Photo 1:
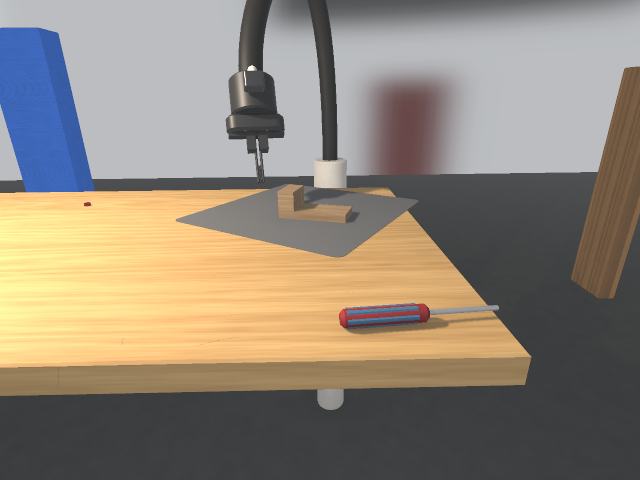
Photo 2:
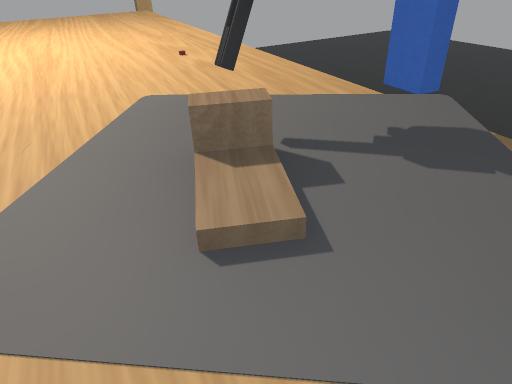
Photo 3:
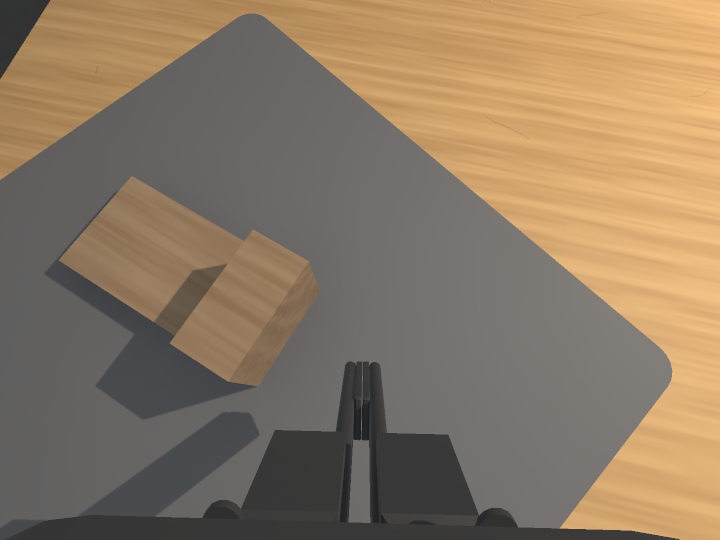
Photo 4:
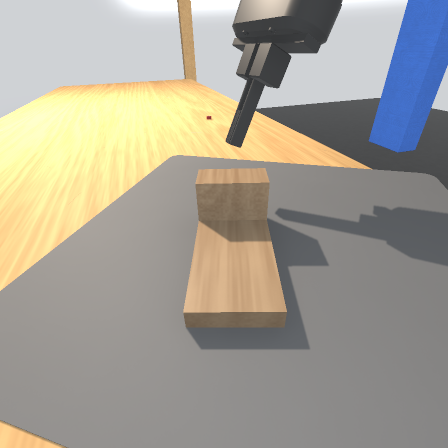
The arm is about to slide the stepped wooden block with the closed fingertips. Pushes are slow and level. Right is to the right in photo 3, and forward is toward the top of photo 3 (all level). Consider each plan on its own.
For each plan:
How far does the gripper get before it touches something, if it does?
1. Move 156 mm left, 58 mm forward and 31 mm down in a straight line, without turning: About 36 mm
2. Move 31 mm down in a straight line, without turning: All the way
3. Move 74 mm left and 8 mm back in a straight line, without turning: All the way
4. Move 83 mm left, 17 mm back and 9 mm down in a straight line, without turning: All the way
